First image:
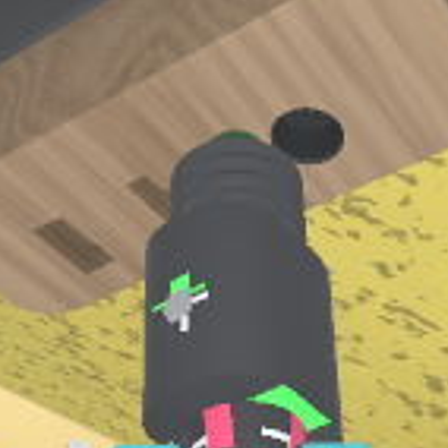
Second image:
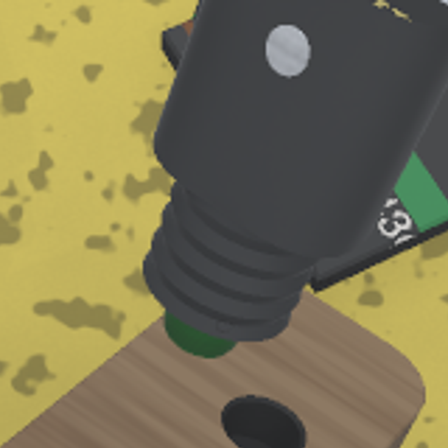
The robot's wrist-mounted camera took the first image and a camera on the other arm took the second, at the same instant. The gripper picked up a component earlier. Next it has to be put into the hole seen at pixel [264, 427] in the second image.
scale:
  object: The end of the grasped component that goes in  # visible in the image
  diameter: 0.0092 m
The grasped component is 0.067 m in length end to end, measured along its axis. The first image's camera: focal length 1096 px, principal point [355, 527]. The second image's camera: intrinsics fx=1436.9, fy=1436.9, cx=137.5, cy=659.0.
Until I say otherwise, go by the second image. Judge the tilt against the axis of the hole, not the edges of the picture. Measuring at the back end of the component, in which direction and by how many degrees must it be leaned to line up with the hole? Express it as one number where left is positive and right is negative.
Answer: +2.7°
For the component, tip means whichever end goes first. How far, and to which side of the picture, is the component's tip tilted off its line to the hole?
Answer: 2.7° to the left
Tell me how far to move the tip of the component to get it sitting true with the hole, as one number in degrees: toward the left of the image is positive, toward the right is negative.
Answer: -2.7°
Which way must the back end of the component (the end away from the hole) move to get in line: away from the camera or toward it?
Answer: Toward it
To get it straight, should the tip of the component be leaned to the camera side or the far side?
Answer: Lean it 3.7° to the far side.
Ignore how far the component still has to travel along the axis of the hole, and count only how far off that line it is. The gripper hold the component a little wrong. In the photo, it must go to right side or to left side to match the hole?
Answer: Right side
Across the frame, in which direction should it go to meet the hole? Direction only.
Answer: right
